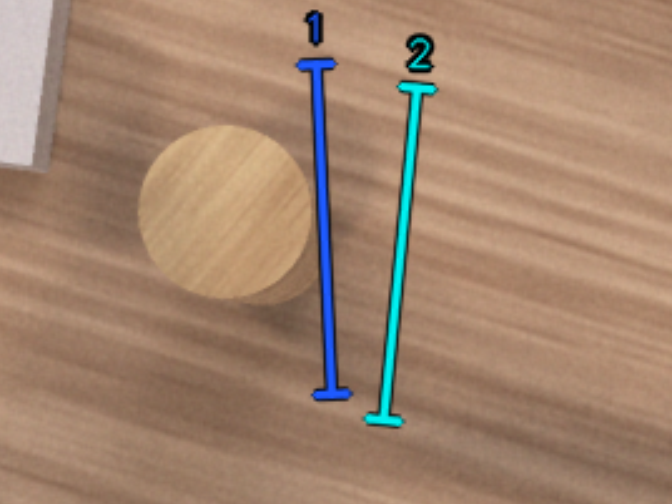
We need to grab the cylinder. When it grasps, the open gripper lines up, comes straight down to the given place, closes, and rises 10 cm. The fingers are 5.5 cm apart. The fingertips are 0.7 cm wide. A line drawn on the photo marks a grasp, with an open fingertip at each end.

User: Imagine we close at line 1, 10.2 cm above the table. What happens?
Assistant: A finger catches its edge, and pushes it aside.
